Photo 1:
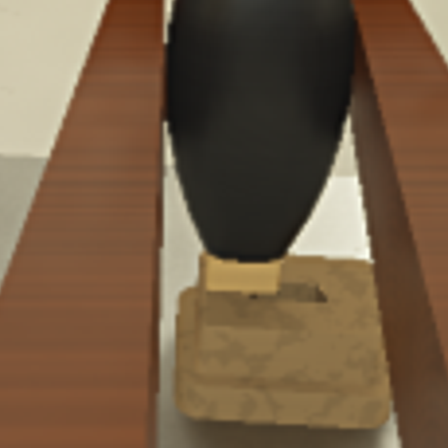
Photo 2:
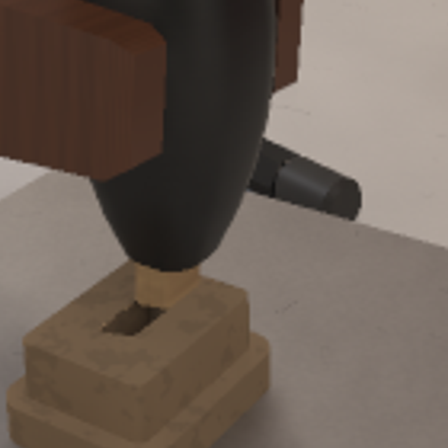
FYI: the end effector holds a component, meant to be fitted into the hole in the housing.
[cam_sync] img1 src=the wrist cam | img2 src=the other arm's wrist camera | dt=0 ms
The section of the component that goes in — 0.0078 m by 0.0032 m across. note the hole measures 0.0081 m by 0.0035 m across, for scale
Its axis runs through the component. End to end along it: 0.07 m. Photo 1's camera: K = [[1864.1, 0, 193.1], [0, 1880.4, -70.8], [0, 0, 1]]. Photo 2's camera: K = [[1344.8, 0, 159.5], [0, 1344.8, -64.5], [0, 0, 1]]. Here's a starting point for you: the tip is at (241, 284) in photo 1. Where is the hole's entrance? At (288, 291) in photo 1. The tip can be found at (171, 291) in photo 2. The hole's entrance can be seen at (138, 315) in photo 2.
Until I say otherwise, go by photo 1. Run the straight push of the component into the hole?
No. Tilt the component's top 2.1° toward the camera, pivoting on its tip. Move the component 5 mm right. Then slide it straight in.
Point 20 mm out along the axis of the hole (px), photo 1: (306, 124)
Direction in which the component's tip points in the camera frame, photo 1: [-0.06, 0.93, 0.35]
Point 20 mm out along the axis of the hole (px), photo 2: (128, 124)
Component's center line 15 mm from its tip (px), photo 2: (172, 154)
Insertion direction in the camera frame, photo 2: [0.04, 0.96, 0.28]
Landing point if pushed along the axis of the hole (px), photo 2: (171, 293)
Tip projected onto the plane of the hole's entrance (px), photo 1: (241, 285)
